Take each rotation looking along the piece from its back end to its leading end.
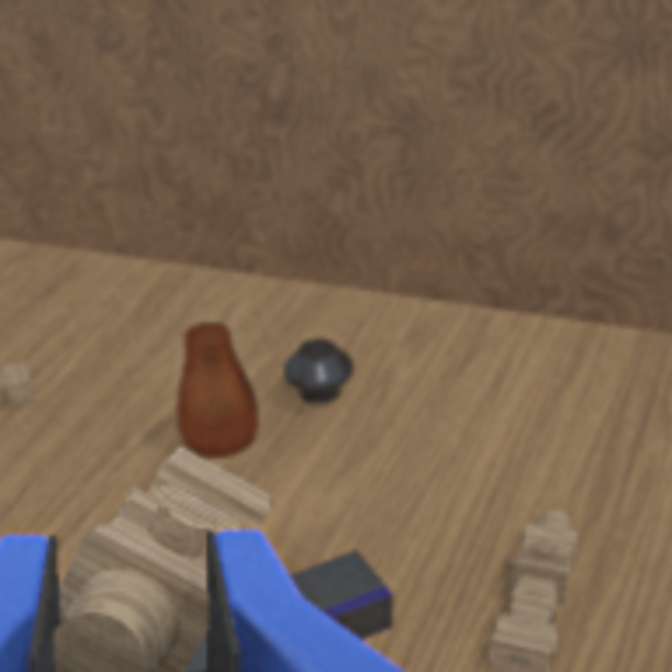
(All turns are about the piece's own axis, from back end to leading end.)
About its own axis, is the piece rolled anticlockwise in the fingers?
No
